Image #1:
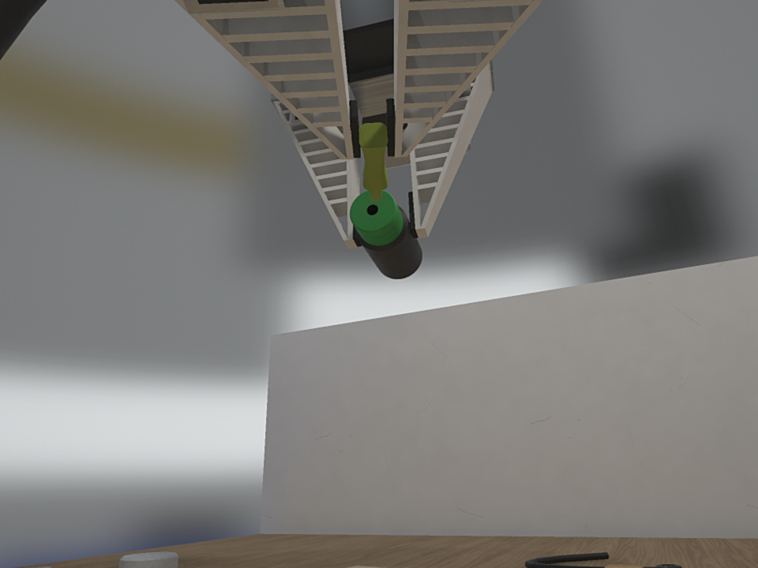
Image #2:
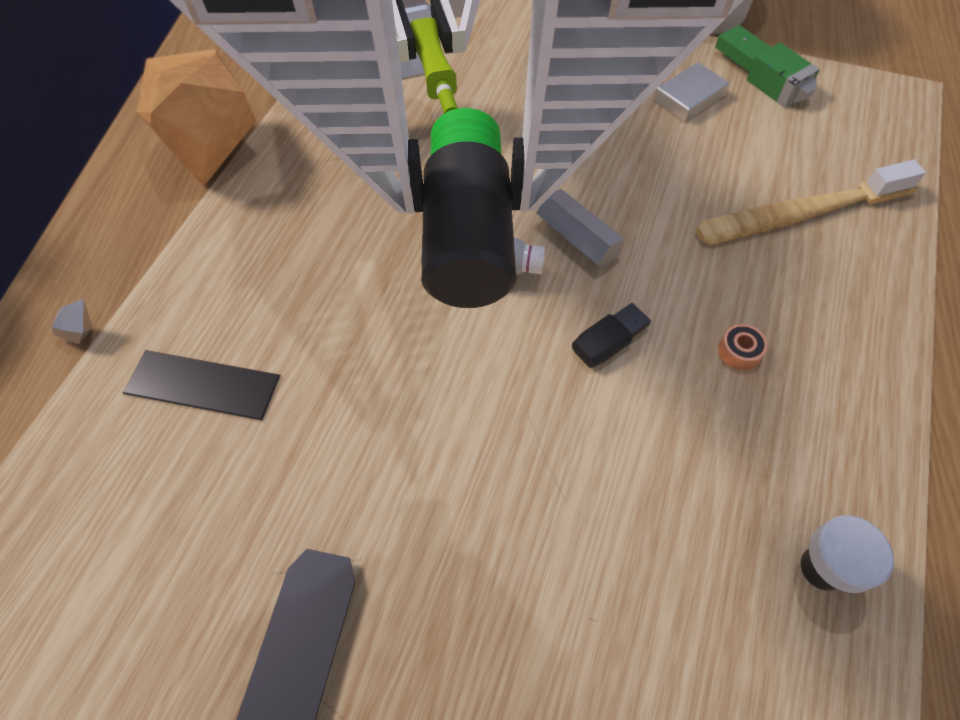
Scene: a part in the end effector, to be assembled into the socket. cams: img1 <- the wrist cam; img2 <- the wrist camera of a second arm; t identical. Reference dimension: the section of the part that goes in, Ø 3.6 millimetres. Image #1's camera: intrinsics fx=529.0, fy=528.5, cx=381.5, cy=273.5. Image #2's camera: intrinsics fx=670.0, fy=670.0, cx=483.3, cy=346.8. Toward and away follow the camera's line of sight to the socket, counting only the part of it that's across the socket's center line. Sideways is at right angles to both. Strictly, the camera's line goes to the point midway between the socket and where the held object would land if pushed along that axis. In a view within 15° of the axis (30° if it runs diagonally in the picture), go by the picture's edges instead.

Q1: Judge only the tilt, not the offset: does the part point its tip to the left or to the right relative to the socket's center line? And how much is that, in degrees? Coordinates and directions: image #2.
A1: 13 deg right
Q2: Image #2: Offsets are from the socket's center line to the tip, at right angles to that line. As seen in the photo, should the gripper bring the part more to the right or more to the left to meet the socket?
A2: It should bring it more to the right.
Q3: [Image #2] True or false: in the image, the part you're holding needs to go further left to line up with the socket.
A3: False
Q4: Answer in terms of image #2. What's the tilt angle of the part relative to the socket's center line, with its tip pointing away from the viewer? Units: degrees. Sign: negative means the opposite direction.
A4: 1
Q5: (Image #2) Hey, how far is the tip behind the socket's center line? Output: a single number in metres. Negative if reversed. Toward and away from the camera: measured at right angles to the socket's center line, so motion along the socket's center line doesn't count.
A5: 0.000
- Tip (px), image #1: (376, 197)
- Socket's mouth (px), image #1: (372, 209)
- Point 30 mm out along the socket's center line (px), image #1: (345, 161)
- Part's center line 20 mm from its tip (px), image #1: (374, 160)
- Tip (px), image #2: (451, 113)
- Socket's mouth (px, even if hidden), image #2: (465, 135)
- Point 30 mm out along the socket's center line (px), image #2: (463, 54)
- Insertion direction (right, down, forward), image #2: [0.03, 0.86, -0.51]
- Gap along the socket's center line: 0.008 m
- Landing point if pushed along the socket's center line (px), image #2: (451, 135)
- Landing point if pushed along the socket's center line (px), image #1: (381, 208)
